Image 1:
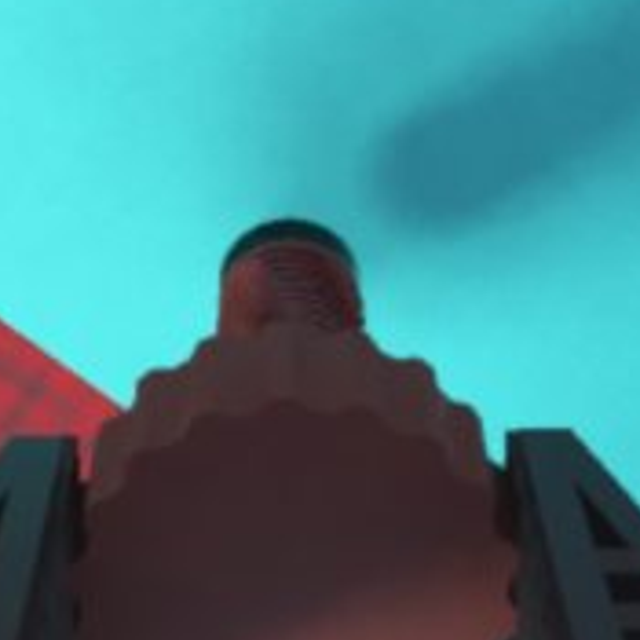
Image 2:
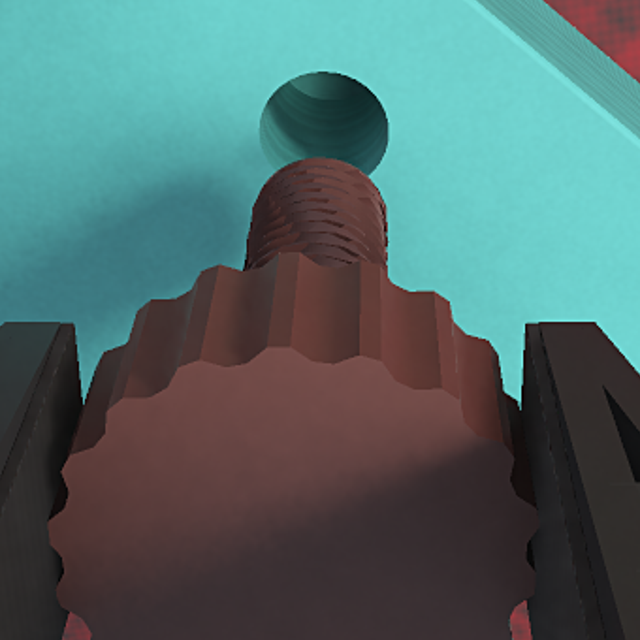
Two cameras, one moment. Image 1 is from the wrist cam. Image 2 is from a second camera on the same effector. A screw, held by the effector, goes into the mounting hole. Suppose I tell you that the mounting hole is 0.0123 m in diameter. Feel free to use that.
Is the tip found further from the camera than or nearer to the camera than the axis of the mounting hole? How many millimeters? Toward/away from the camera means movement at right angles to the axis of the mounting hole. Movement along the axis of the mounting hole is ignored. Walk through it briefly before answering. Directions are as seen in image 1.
Image 1: tip at [290, 304], mounting hole at [289, 284]
Image 2: tip at [320, 215], mounting hole at [324, 132]
Let g be the gap along the axis, d the offset away from image 1's camera, and s the offset to the right in image 1
s ≈ 0.0 mm
In image 1 it looks 1.6 mm out along the axis: 0.41 g + 0.91 d = 1.6
In image 2 it looks 7.3 mm out along the axis: 0.39 g - 0.92 d + 0.08 s = 7.3
Solving: g = 11.1 mm, d = -3.2 mm
Answer: 3.2 mm nearer
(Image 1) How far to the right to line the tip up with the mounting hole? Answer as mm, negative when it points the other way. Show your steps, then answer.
Tip at [290, 304], mounting hole at [289, 284]
Gap along the axis ≈ 11.2 mm
Pushed straight in, it lands at [289, 250]
Its miss has a component of 0.5 px to the right
Scale that way ≈ 11.65 px/mm
Offset = 0.5 / 11.65 = 0.0 mm
Answer: 0.0
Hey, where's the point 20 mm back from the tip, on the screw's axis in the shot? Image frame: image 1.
[291, 417]
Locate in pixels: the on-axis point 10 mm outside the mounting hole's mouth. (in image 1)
[290, 333]
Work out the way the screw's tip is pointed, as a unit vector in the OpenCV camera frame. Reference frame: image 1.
[-0.02, -0.48, 0.88]
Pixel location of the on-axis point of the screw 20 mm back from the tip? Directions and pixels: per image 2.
[311, 333]
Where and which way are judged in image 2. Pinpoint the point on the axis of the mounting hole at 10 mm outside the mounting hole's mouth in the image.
[320, 176]
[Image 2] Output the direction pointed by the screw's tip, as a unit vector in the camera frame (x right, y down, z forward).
[0.00, -0.42, 0.91]
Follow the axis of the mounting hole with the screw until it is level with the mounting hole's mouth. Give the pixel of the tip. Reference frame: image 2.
[324, 163]
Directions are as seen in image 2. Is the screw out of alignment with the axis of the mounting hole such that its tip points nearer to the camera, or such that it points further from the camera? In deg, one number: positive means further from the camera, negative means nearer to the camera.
0
